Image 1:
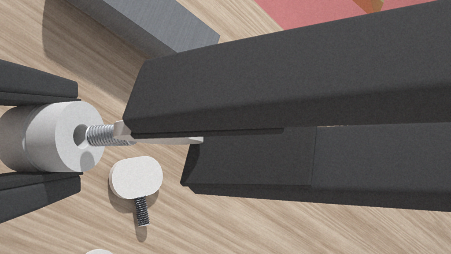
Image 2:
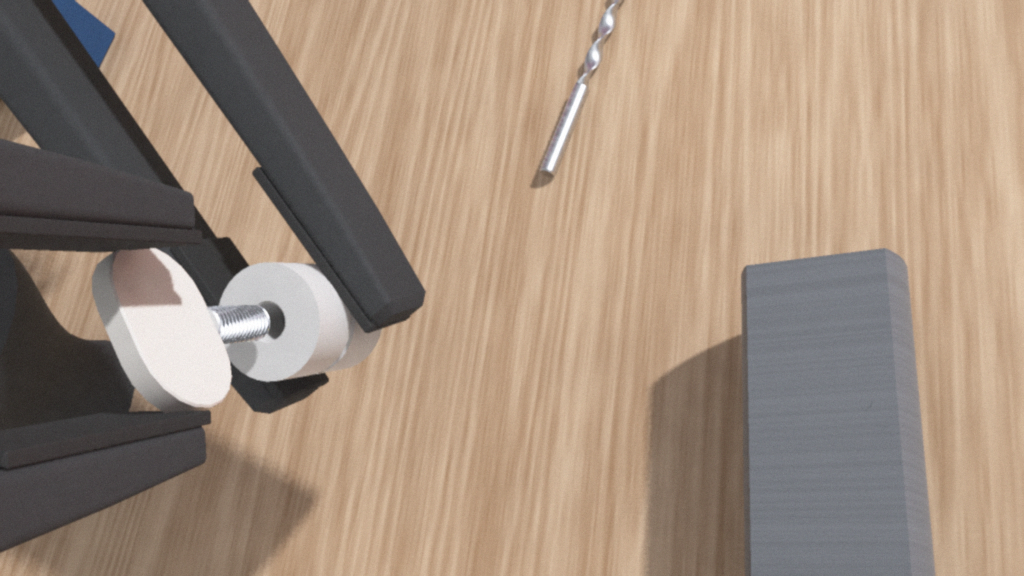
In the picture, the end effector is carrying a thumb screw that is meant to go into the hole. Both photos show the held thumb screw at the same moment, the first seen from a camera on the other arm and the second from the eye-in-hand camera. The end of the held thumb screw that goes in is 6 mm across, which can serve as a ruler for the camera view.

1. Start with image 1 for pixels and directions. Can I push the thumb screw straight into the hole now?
Yes. It's lined up and straight, so push it straight in.
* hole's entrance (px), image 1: (82, 136)
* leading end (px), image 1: (92, 135)
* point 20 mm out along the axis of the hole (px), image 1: (142, 133)
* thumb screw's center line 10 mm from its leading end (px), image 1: (121, 134)
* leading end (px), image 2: (255, 322)
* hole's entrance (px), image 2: (267, 321)
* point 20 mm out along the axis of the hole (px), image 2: (190, 327)
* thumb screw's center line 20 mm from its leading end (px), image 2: (174, 328)
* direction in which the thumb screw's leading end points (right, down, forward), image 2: [0.33, -0.01, 0.94]
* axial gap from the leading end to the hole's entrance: 3.5 mm
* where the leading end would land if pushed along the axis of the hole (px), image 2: (267, 321)
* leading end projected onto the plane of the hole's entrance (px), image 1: (82, 136)
